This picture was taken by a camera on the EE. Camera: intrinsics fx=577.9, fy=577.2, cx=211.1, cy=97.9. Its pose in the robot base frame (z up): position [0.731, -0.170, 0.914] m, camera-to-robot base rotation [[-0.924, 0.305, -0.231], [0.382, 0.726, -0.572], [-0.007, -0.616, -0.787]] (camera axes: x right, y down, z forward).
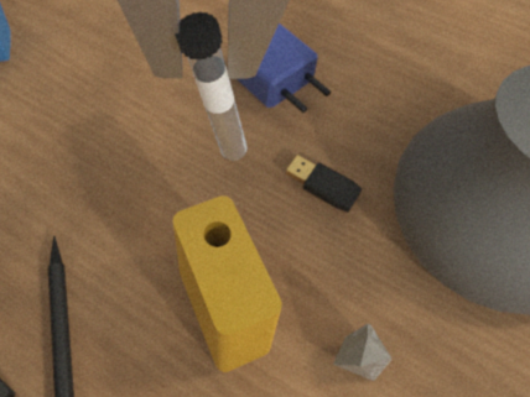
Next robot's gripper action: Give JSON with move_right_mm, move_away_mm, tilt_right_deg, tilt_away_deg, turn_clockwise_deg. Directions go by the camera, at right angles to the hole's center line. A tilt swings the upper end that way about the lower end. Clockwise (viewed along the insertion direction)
{"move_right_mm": -5.4, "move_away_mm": -5.6, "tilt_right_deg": 9, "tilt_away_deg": 6, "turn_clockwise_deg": 0}
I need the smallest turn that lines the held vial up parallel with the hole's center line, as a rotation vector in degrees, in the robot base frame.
[1, -11, 0]
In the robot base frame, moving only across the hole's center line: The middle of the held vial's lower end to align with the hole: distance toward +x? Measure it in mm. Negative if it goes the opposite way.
7.3
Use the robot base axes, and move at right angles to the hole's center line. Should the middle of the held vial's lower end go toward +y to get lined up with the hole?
yes
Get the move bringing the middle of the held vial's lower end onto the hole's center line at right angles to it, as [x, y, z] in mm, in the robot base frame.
[7.3, 2.8, 0.0]
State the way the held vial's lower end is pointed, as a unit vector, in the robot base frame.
[-0.19, -0.02, -0.98]
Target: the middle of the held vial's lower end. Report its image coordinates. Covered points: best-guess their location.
[234, 149]
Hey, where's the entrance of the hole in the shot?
[217, 234]
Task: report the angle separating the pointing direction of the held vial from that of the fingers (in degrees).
11
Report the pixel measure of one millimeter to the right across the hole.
2.4
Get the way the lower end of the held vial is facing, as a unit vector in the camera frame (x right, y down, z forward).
[0.17, 0.53, 0.83]
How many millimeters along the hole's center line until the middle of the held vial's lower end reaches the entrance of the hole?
54.8 mm
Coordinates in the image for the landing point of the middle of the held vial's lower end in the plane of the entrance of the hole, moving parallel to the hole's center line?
[230, 222]
